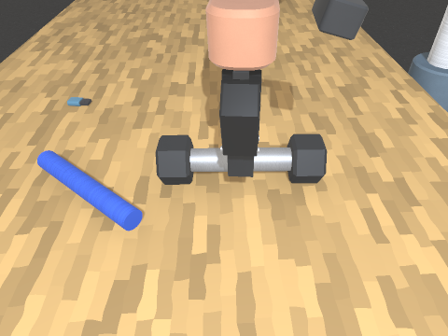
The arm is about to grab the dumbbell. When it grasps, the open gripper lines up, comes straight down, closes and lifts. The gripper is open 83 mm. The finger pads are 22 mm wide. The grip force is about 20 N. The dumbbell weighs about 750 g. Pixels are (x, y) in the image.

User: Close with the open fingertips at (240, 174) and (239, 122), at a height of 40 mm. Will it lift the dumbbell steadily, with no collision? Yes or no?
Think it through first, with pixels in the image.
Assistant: Way in: clear.
Between the pads: nothing. They close 6 mm short of it.
Answer: No
